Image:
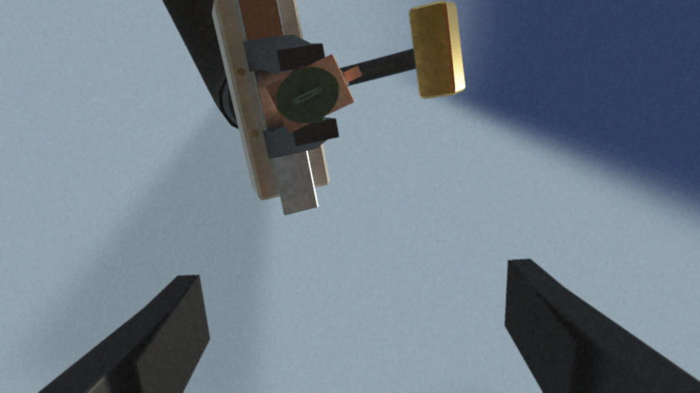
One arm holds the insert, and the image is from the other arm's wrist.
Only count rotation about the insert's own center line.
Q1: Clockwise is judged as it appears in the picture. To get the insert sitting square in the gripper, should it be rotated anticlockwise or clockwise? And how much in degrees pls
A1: Clockwise, 15°

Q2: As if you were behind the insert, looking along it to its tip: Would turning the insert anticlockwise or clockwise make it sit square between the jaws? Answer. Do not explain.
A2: Anticlockwise

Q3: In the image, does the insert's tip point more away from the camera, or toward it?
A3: Toward
